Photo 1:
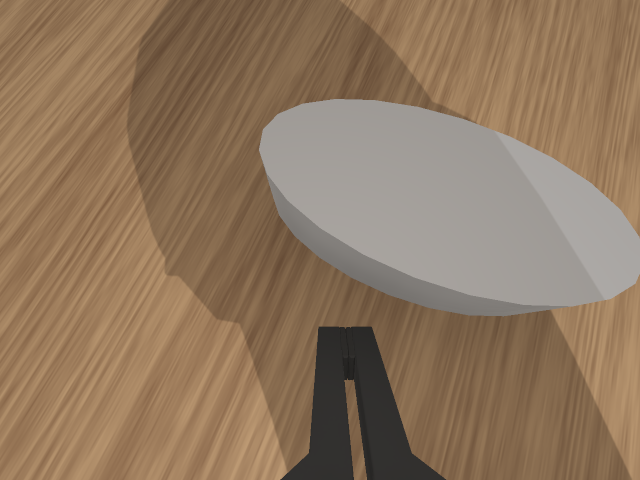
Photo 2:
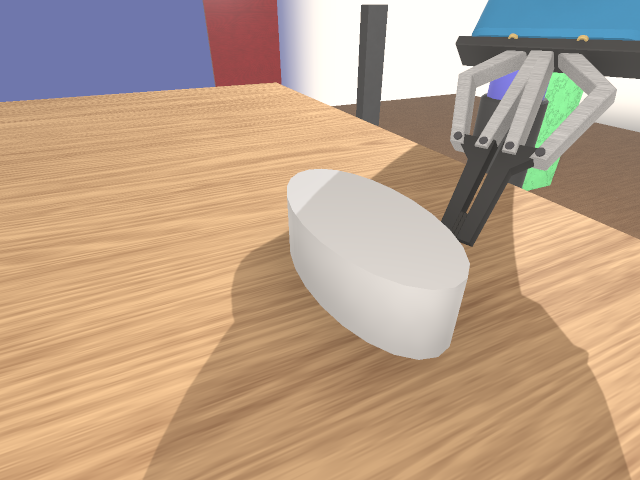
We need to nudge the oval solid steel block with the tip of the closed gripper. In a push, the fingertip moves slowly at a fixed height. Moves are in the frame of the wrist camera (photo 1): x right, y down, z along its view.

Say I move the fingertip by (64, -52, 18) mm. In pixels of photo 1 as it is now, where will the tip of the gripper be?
(495, 199)

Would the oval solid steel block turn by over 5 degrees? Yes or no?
Yes

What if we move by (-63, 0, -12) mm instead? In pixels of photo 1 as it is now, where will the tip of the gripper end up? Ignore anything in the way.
(150, 349)

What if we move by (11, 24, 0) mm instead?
(376, 405)

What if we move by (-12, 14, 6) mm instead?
(310, 371)

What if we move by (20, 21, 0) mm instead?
(400, 397)
